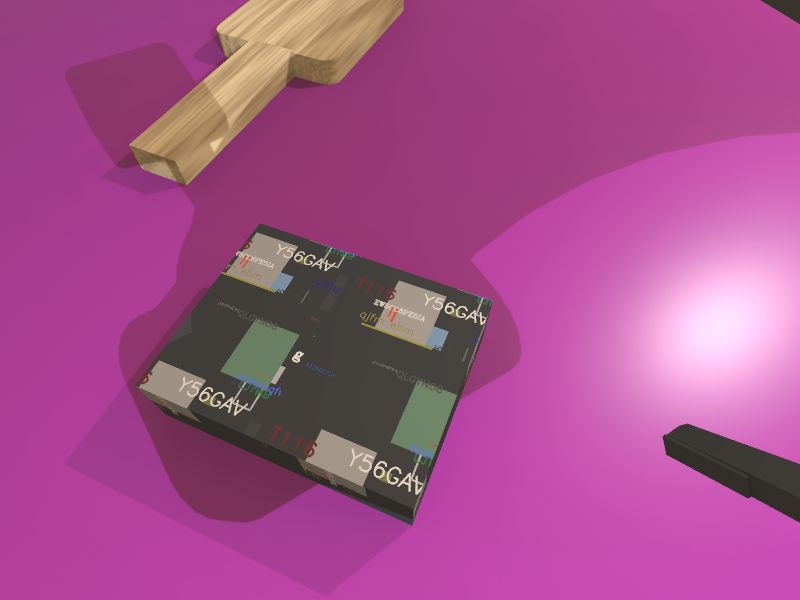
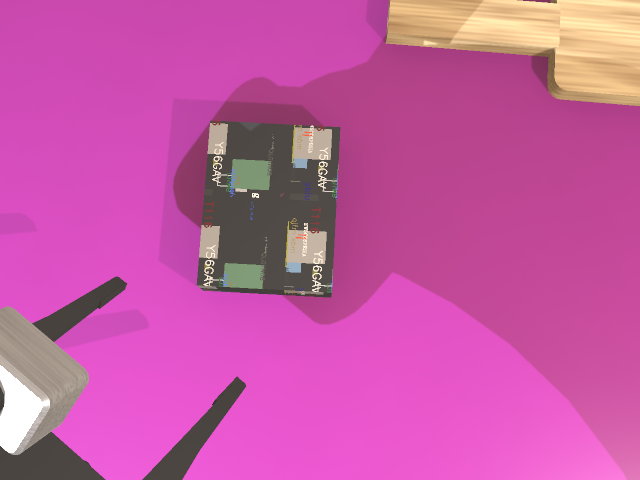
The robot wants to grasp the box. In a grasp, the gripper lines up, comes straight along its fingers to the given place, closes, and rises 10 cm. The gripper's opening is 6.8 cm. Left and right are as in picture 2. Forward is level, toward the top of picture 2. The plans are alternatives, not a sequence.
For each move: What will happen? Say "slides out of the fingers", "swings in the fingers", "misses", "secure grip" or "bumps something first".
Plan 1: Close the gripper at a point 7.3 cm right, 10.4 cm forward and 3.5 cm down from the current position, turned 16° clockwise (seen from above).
slides out of the fingers
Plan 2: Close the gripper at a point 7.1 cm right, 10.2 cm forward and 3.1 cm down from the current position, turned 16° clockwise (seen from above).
slides out of the fingers
